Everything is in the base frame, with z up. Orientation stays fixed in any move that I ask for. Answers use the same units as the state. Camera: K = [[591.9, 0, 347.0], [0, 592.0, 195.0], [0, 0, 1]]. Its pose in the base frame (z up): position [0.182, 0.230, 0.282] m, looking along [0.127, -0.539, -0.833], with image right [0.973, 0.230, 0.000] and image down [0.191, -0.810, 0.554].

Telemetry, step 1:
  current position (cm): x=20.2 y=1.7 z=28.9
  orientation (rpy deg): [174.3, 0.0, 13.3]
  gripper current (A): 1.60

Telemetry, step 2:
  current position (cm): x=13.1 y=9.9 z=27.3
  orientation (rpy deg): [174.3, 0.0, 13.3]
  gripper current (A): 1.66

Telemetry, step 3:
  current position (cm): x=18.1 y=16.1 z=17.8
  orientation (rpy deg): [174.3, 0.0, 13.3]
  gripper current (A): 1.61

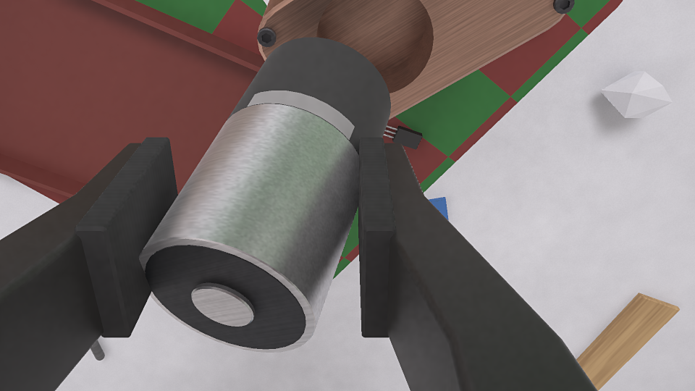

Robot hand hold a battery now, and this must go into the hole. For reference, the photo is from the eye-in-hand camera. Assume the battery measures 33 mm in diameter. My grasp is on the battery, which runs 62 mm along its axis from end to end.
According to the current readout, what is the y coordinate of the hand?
16.1
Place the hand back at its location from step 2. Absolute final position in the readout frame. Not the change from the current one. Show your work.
Now at x=18.1 y=16.1 z=17.8
Move by x=-5.0 y=-6.2 z=9.5
x: 18.1 - 5.0 = 13.1
y: 16.1 - 6.2 = 9.9
z: 17.8 + 9.5 = 27.3
Answer: x=13.1 y=9.9 z=27.3
